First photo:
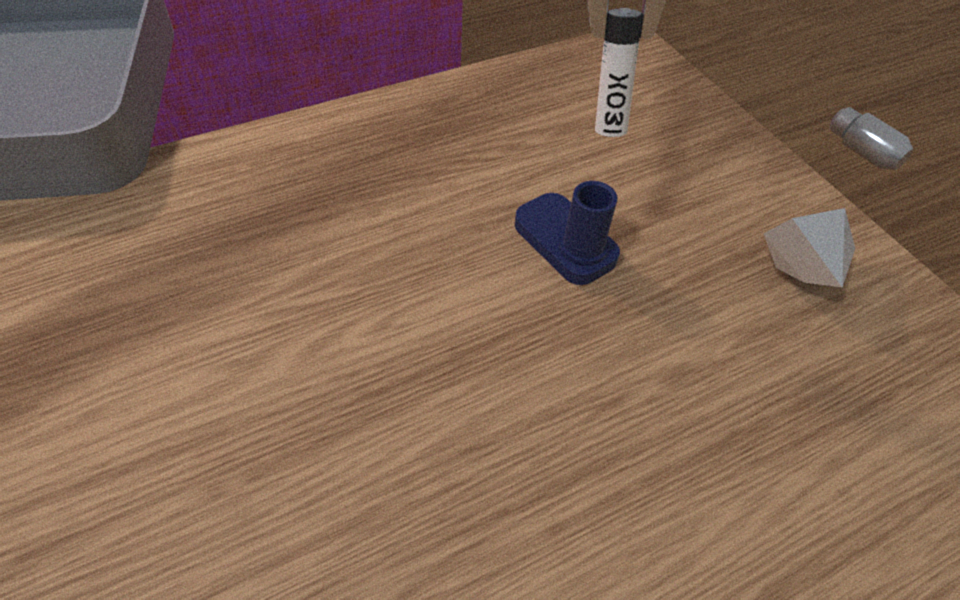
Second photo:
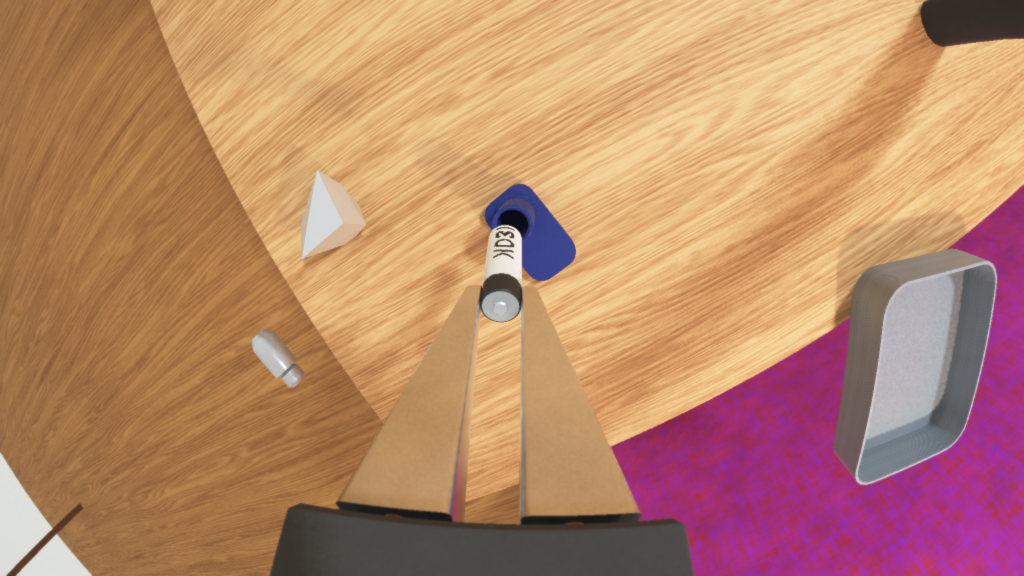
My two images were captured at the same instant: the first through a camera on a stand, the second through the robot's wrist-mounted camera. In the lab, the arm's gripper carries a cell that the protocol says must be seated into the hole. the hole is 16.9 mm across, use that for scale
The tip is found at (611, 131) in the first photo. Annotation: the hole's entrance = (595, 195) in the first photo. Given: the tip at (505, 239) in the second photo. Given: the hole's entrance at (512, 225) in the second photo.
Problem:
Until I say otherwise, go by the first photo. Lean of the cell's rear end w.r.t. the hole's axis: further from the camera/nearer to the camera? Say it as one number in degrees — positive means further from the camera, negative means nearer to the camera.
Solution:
15

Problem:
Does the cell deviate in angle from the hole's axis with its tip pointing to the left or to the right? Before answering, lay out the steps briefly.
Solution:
Tip at (611, 131)
50 mm back along its center line: (624, 12)
If it were straight, that would be at (636, 27)
The difference has a component of 14.9 px to the left
At about 2.56 px/mm, that's 14.9 / 2.56 = 5.8 mm
Its rear end leans asin(5.8 / 50) = 7° that way, so its tip points to the right
Answer: right

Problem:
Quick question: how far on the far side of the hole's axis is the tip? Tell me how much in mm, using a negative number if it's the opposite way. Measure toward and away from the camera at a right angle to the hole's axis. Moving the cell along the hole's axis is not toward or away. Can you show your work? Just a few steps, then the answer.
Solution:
Tip at (611, 131), hole at (595, 195)
Gap along the axis ≈ 39.2 mm
Pushed straight in, it lands at (595, 195)
Its miss has a component of 0.4 px nearer to the camera
Scale that way ≈ 1.4 px/mm
Offset = 0.4 / 1.4 = 0.3 mm
Answer: -0.3
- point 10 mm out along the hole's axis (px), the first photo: (599, 179)
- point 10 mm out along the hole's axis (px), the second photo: (510, 229)
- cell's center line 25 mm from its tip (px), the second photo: (503, 269)
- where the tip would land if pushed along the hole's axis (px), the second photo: (512, 225)
